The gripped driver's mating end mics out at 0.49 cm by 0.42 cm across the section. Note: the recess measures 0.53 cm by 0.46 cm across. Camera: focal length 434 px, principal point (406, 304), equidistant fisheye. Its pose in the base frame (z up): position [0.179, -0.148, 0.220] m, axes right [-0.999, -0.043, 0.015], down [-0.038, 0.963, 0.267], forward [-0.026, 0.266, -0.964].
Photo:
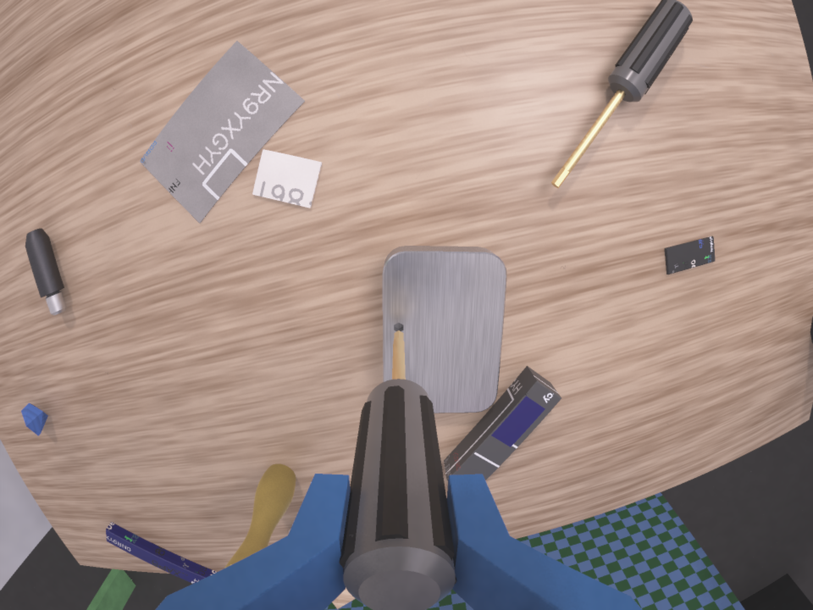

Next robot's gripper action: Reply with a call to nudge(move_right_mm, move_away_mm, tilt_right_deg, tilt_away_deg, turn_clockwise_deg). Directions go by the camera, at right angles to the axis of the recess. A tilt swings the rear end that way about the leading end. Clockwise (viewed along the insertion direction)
nudge(0.0, 0.2, 0, 0, 0)
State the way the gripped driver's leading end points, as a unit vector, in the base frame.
[0.00, 0.00, -1.00]
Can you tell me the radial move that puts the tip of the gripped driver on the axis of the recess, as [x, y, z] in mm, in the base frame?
[0.0, 0.2, 0.0]
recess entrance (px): (398, 327)
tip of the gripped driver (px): (398, 335)
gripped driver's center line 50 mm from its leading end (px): (398, 382)
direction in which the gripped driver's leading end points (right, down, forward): [-0.02, -0.27, 0.96]
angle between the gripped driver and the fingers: 0°
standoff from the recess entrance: 11.6 mm
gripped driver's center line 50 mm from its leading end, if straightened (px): (398, 382)
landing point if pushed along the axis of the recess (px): (398, 327)
